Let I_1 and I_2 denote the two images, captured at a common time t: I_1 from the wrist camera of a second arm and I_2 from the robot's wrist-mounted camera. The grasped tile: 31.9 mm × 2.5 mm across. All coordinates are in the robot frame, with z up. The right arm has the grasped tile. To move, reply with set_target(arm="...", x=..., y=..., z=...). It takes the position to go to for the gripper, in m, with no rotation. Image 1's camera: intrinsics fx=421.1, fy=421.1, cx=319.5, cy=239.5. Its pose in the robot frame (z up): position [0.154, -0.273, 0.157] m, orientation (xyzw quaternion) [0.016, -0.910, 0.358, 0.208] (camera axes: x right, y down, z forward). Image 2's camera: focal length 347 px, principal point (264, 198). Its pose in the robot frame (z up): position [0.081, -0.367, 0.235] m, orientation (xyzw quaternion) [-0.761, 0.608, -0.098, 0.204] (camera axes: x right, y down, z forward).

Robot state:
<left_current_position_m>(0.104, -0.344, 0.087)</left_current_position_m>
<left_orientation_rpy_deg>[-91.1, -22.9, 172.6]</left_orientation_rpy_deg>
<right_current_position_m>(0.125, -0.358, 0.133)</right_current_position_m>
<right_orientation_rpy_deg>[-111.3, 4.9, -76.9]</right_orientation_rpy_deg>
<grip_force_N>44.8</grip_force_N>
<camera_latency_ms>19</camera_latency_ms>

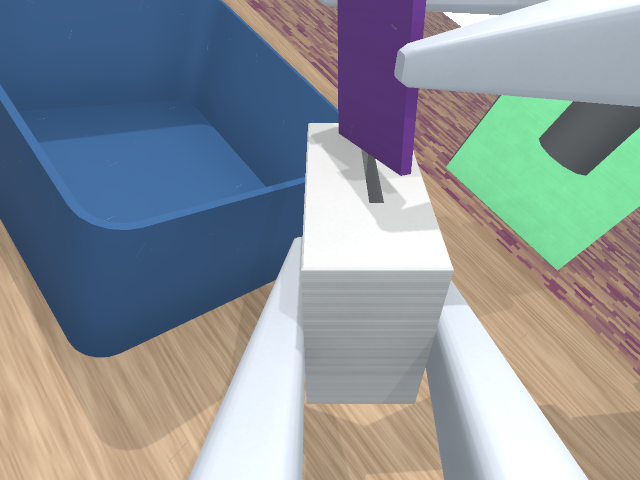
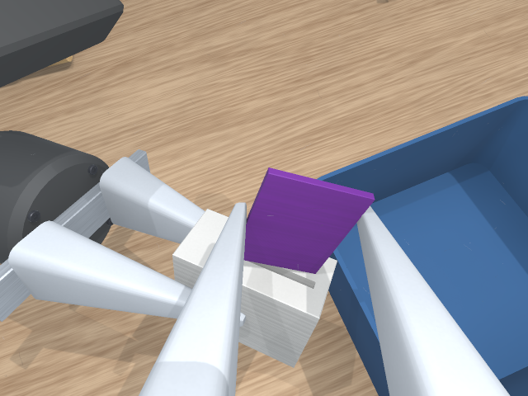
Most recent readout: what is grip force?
44.8 N
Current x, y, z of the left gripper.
(0.104, -0.344, 0.087)
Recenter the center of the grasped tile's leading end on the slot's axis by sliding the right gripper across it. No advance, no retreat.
set_target(arm="right", x=0.125, y=-0.358, z=0.133)
